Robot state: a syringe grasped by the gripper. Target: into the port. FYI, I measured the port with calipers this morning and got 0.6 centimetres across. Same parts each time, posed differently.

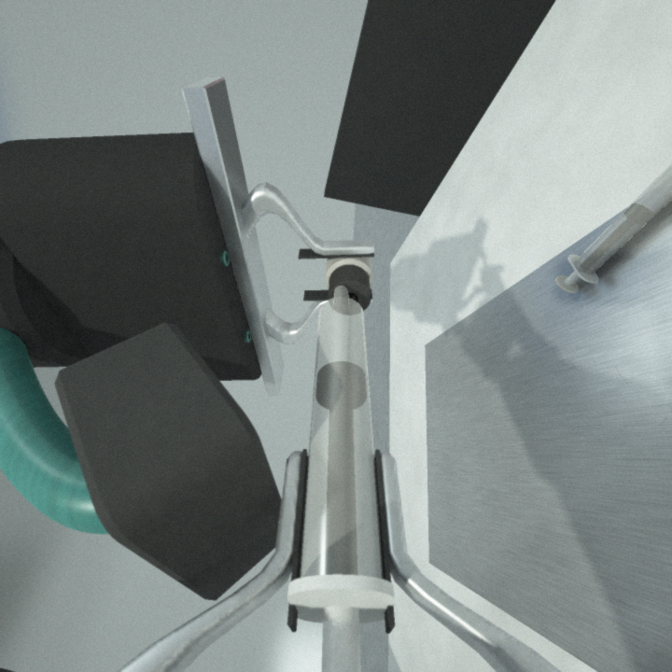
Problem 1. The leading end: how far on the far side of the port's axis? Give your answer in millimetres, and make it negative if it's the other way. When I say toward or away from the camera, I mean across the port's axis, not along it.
-4.9

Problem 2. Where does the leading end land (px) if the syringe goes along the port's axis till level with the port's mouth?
[341, 287]

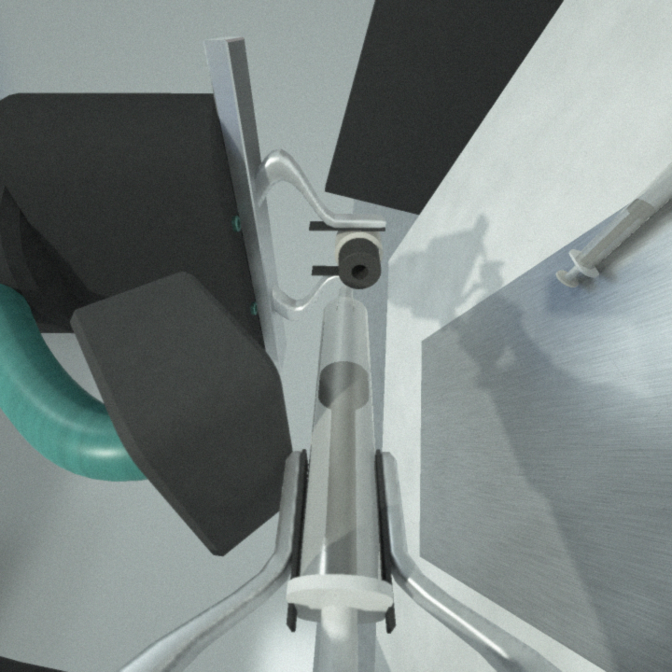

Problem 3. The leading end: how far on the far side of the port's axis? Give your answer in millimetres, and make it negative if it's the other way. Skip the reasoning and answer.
2.1

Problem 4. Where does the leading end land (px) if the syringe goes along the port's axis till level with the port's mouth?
[345, 277]

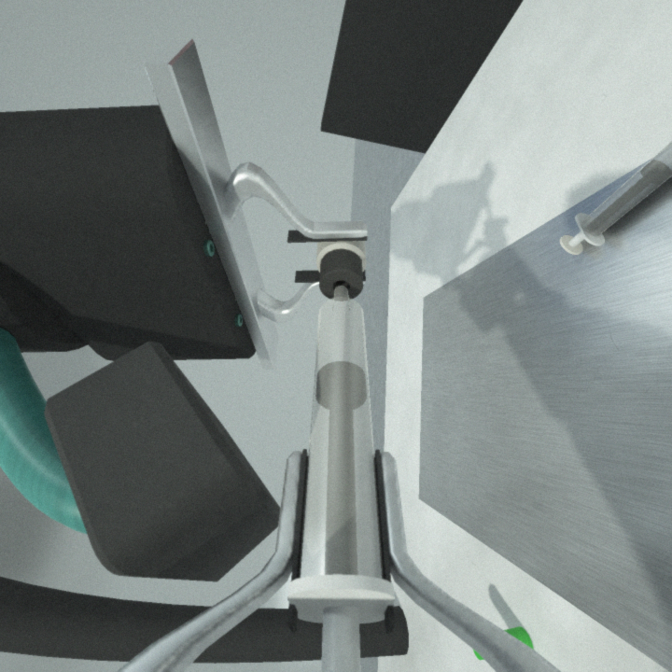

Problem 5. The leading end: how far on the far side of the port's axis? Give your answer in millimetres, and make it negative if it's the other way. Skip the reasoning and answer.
0.0

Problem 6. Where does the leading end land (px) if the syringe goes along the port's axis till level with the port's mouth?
[341, 286]

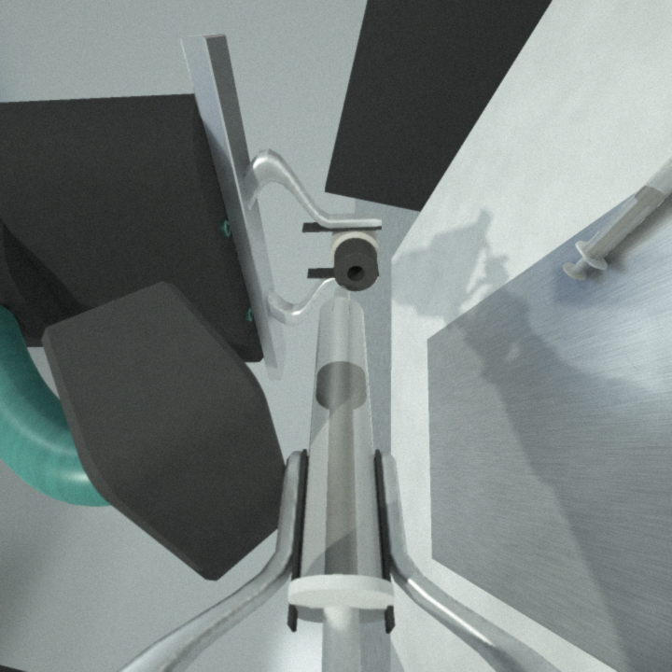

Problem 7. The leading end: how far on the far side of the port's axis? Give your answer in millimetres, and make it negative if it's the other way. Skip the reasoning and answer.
4.3

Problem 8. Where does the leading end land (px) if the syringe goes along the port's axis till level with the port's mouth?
[341, 284]

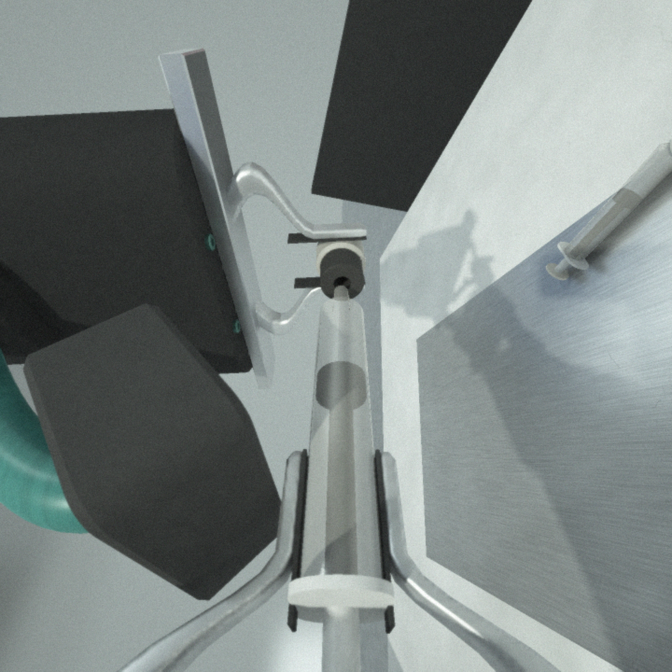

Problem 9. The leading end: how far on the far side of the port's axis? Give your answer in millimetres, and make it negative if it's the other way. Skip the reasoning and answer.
1.5

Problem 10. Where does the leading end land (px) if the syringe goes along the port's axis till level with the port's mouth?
[341, 287]

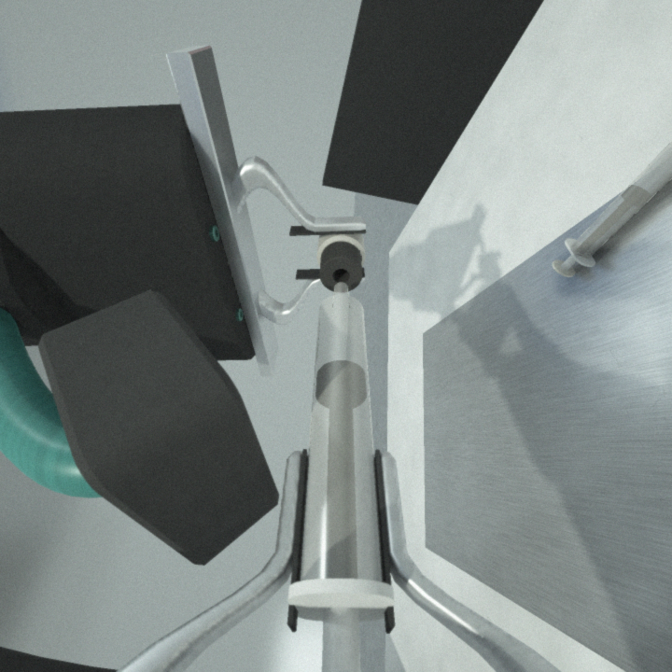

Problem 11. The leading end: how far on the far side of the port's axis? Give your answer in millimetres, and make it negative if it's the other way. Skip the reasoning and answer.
-0.1

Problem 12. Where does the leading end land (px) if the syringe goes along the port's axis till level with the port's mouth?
[341, 275]

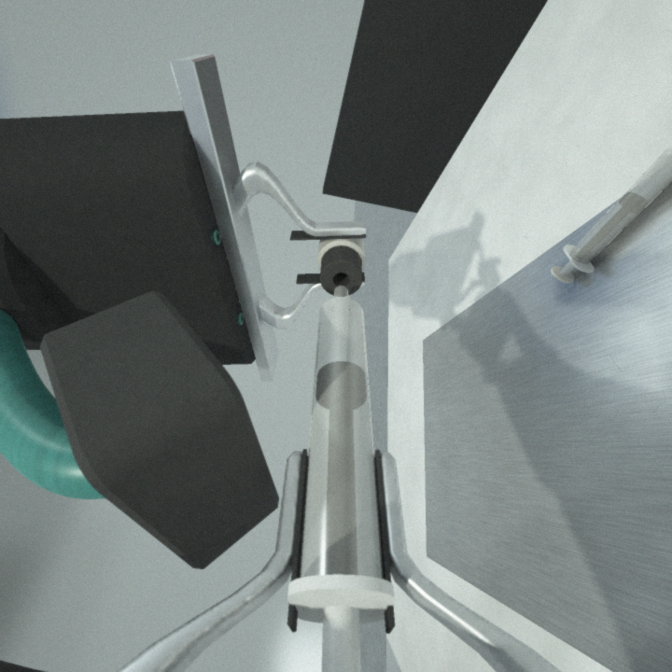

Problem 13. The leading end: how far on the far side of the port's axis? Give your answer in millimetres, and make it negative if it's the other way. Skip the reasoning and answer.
0.0

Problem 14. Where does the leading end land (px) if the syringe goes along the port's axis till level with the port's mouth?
[341, 280]

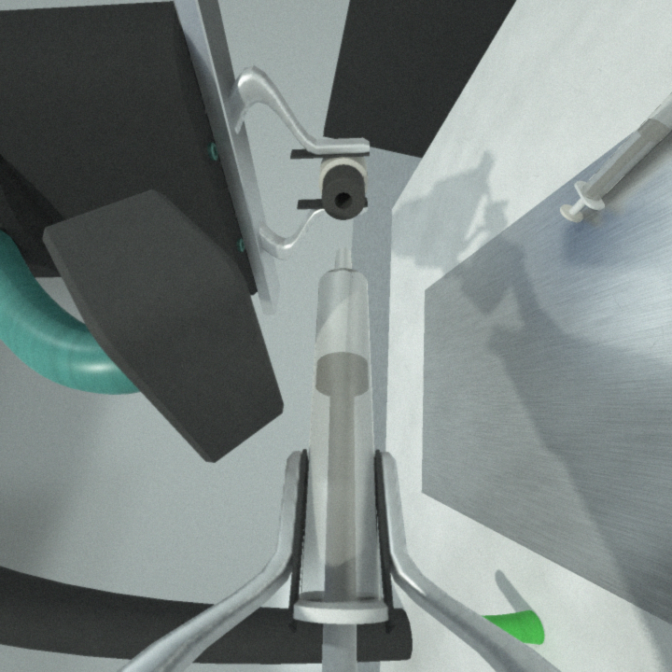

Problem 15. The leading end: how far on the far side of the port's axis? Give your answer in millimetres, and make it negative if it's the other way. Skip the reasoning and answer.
3.3

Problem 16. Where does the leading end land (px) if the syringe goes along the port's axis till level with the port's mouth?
[343, 209]
